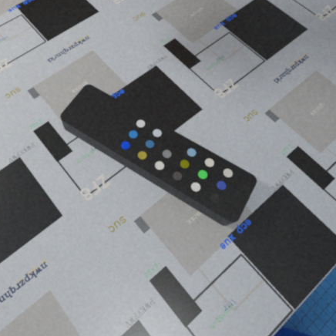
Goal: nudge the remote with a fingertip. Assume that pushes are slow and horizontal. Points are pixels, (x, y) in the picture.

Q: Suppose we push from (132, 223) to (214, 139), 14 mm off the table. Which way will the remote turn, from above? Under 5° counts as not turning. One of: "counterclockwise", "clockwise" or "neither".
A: counterclockwise
